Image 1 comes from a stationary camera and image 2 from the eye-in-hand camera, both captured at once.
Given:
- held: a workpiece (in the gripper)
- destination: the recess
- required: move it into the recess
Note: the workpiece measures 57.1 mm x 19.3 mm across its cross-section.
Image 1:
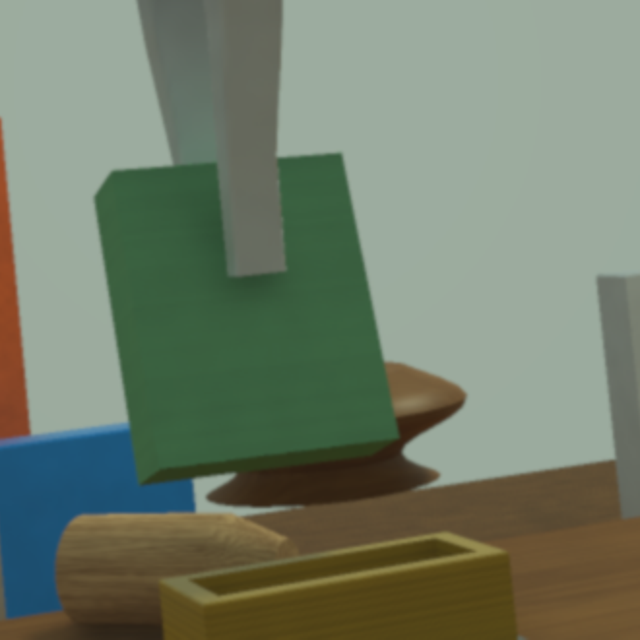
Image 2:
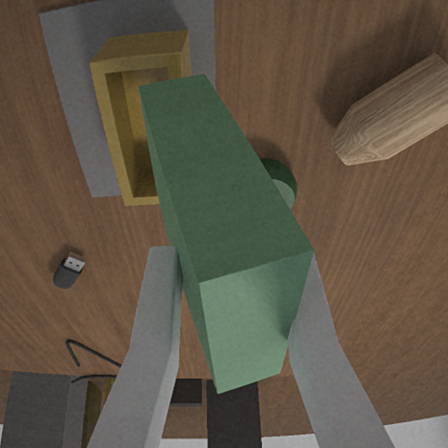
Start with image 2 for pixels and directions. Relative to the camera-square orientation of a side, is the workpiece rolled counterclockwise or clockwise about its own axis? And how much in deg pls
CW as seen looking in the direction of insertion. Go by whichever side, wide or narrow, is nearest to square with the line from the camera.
clockwise, 11°

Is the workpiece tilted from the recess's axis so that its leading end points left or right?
left

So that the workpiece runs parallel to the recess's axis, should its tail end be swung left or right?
left
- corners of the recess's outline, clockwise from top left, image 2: (104, 73), (167, 67), (182, 195), (133, 197)
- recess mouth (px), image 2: (146, 139)
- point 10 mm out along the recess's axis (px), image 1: (327, 520)
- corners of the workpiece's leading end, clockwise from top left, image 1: (138, 486), (159, 469), (399, 438), (371, 455)
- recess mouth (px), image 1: (332, 565)
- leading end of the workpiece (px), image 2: (179, 156)
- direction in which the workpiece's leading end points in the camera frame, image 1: [0.17, 0.93, -0.33]

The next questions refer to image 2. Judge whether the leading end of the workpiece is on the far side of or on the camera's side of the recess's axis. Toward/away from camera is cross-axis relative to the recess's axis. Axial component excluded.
camera's side

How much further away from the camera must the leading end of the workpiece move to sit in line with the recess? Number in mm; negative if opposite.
11
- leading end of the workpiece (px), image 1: (269, 462)
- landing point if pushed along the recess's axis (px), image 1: (278, 560)
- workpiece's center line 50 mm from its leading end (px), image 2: (225, 274)
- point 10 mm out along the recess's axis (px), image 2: (142, 154)
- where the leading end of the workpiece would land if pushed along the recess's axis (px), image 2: (185, 122)
